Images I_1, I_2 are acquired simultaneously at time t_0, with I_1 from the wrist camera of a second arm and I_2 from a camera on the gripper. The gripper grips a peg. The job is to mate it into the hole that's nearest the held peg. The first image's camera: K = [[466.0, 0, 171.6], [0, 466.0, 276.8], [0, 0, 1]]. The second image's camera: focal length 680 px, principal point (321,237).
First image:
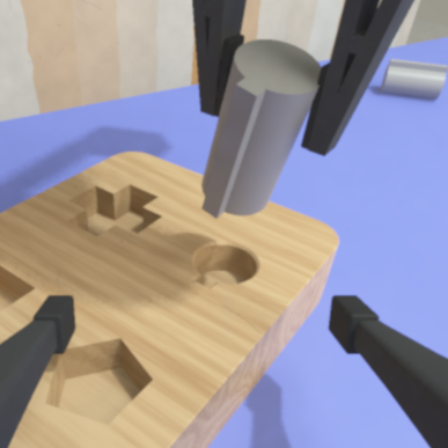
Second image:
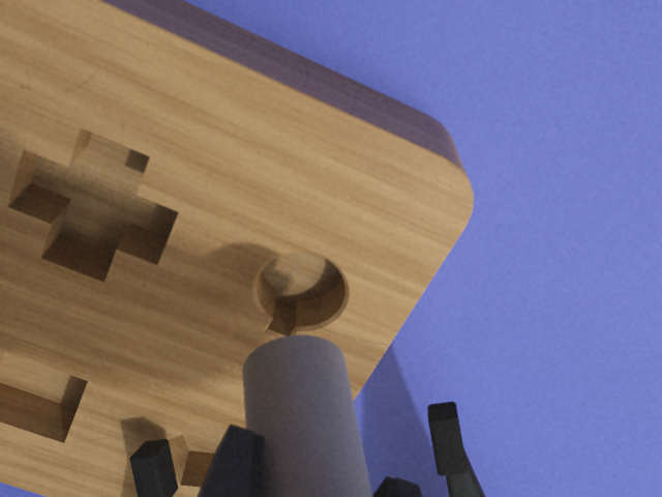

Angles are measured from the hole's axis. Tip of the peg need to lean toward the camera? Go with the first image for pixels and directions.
Yes
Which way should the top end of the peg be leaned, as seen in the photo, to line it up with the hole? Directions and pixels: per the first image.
Left
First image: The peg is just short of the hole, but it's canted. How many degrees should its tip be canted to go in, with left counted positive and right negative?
-9°
